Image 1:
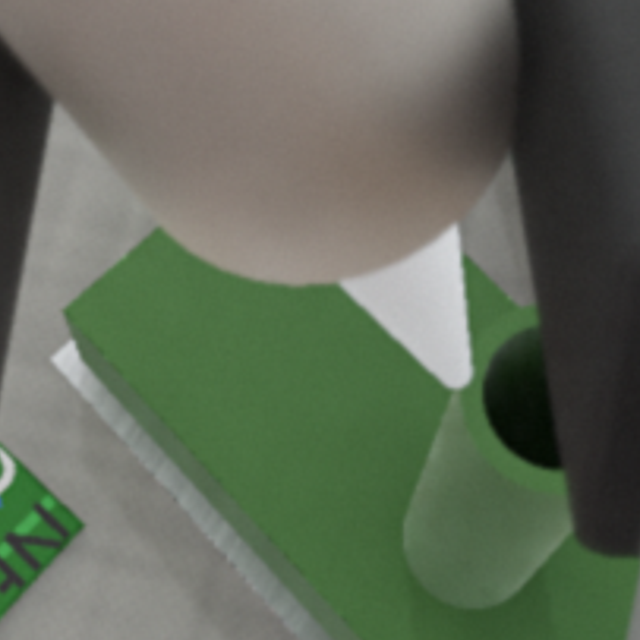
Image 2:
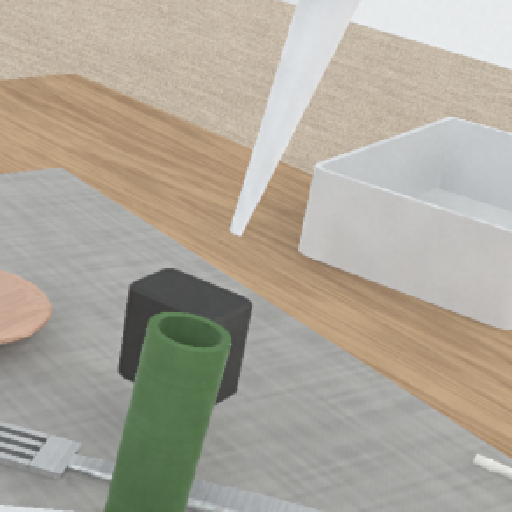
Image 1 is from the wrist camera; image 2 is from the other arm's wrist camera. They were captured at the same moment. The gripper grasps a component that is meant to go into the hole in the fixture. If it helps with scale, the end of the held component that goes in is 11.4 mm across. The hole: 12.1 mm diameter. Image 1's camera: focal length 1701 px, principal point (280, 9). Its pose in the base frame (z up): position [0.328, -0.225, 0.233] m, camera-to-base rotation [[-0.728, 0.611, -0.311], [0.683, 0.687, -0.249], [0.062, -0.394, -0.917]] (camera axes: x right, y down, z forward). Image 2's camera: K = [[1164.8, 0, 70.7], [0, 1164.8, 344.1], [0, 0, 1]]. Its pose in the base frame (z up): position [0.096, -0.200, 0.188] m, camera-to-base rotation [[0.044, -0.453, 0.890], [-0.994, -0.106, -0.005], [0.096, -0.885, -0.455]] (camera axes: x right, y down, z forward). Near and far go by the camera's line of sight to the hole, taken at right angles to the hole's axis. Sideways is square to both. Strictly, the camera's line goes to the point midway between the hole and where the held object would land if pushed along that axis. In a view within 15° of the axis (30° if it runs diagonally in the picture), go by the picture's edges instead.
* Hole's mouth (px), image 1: (556, 396)
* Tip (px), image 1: (455, 372)
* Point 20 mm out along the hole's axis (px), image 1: (598, 326)
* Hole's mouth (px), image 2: (190, 331)
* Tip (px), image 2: (235, 233)
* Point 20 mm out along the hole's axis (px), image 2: (215, 231)
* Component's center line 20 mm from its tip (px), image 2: (276, 129)
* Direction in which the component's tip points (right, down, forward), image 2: [-0.33, 0.90, 0.30]
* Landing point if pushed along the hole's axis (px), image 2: (213, 315)
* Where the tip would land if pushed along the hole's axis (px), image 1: (434, 427)
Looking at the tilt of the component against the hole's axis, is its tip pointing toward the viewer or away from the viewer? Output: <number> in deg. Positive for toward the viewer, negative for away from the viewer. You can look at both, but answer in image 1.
-6.2
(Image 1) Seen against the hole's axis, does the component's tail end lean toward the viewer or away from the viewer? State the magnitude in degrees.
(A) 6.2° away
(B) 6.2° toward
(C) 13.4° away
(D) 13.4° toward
B
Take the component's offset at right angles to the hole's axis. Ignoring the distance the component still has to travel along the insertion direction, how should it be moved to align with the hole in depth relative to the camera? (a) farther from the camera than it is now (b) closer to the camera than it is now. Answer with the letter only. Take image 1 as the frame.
a
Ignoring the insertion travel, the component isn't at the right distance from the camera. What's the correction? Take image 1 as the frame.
Move it farther from the camera.
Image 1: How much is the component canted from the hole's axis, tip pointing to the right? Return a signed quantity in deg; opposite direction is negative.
10.9
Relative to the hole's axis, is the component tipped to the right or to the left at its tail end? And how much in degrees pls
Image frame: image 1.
10.9° left
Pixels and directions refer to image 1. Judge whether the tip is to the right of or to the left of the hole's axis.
Left
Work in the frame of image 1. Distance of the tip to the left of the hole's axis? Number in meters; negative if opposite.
0.0075
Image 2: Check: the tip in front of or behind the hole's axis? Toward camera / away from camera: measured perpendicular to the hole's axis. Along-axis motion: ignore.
Behind
